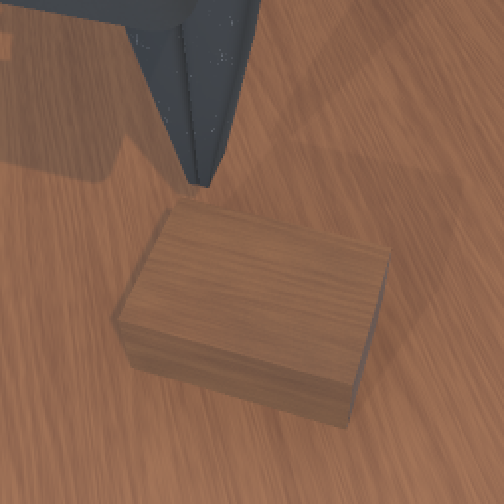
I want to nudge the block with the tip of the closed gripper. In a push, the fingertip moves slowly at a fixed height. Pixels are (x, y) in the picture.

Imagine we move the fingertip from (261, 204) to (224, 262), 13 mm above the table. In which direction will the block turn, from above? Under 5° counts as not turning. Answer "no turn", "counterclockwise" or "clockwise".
counterclockwise

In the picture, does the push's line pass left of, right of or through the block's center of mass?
Left of it

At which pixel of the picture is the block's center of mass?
(259, 308)

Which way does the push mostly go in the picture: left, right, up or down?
down
